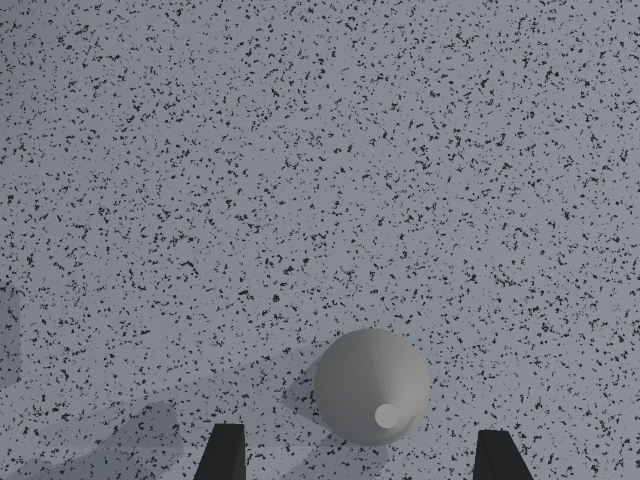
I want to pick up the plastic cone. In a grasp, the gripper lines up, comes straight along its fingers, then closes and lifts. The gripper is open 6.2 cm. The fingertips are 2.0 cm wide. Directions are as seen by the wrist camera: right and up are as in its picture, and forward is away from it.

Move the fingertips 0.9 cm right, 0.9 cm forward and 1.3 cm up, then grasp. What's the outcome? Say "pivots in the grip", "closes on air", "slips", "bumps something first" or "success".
success

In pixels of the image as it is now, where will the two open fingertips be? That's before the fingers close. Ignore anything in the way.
(280, 399) and (498, 404)

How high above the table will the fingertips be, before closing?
4.5 cm

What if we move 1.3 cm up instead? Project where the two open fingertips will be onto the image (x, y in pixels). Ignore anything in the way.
(245, 407) and (474, 413)

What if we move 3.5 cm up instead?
(245, 327) and (474, 332)

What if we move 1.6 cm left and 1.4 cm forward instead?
(198, 437) and (409, 443)

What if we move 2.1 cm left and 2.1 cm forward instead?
(185, 429) and (387, 434)

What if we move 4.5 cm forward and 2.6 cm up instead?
(261, 332) and (440, 336)

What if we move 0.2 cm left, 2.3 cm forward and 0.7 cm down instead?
(247, 451) and (447, 456)
